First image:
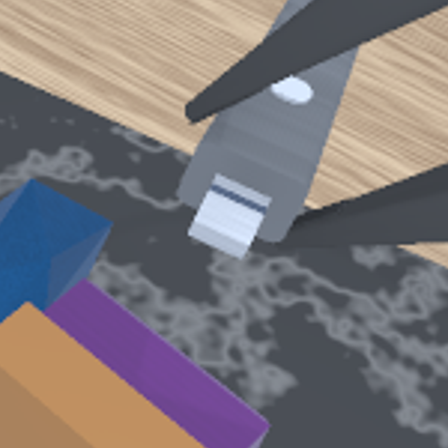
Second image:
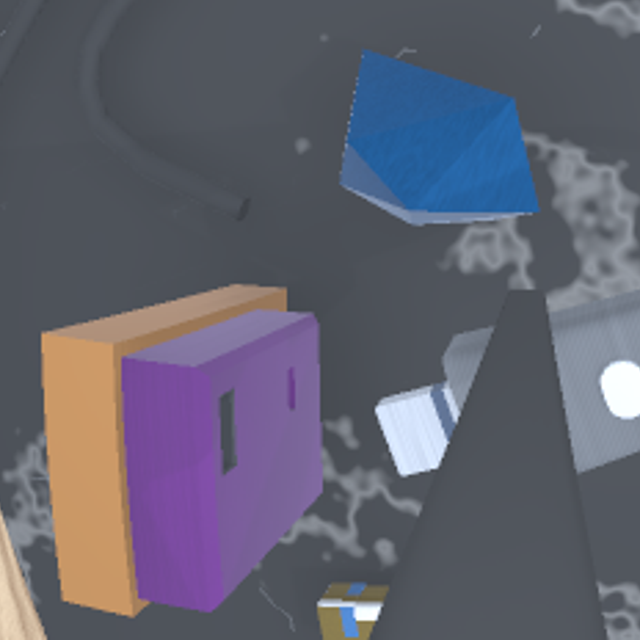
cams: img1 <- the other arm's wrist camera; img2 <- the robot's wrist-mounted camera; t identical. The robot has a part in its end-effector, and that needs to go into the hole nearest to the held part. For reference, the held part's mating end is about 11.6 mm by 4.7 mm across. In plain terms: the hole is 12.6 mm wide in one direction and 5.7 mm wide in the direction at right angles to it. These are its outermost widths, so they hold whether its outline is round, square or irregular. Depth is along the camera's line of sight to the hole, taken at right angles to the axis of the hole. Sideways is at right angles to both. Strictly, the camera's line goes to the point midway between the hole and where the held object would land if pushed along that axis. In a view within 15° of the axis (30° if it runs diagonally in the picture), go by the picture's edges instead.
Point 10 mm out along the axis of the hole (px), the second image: (286, 438)
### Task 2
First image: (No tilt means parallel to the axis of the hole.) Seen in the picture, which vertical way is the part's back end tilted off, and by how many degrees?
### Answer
Up, 17°
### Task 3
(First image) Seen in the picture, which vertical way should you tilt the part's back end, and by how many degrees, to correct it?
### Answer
Down, 17°
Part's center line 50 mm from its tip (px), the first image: (295, 79)
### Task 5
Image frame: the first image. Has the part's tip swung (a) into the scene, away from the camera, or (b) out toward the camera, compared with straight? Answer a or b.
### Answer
b
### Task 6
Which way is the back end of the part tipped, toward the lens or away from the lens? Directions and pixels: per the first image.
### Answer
Away from the lens
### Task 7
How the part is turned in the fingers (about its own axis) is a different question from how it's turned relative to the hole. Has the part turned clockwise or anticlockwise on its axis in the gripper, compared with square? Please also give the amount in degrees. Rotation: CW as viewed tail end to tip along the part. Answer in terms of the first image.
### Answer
Clockwise, 30°
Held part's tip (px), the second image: (390, 437)
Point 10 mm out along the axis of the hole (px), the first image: (167, 309)
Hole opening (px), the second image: (228, 431)
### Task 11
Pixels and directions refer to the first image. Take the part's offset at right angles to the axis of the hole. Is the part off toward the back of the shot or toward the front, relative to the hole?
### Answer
Toward the front
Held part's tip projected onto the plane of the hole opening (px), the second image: (219, 421)
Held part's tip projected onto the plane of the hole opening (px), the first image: (126, 320)
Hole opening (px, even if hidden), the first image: (133, 339)
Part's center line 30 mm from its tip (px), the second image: (580, 384)
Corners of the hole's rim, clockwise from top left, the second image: (220, 398), (233, 391), (236, 463), (223, 473)
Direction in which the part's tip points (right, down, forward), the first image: [-0.45, 0.70, -0.56]
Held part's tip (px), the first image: (217, 240)
